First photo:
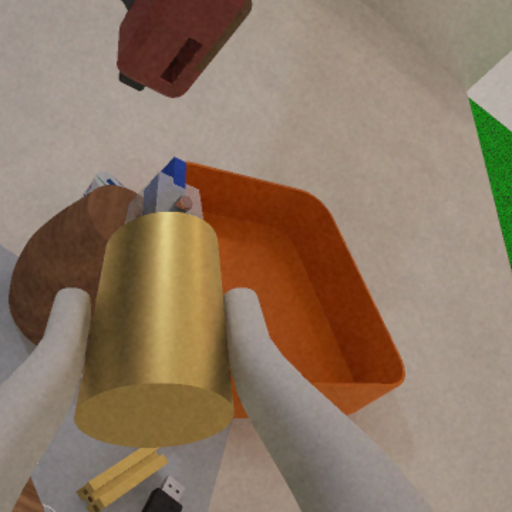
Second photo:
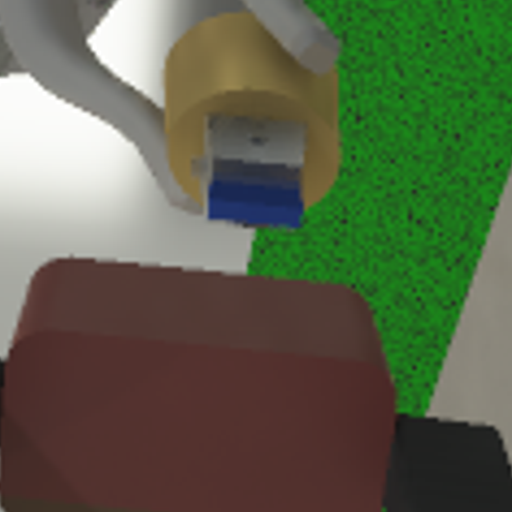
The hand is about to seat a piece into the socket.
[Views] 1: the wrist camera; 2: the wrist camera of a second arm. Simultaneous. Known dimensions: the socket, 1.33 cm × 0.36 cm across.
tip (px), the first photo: (164, 175)
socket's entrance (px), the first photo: (180, 62)
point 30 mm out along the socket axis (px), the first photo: (181, 150)
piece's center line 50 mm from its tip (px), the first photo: (153, 385)
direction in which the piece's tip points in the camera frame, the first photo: [0.04, -0.86, 0.51]
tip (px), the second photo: (255, 213)
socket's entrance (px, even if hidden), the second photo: (236, 377)
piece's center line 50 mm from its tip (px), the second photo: (250, 91)
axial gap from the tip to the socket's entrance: 36 mm
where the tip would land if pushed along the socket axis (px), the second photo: (273, 361)
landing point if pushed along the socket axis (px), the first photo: (165, 68)
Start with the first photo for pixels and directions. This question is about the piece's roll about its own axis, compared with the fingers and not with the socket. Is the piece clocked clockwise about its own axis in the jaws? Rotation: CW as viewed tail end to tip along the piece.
yes
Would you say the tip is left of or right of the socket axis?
left
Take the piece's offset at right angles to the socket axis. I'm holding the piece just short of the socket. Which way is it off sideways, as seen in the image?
Left.
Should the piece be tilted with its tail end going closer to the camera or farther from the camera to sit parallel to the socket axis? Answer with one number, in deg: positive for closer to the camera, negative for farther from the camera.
+1
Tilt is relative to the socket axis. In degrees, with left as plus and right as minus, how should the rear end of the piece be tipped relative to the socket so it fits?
-2°
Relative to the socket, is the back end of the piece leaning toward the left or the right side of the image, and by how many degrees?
Toward the left side, 2 degrees
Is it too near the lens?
No
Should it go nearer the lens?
Yes
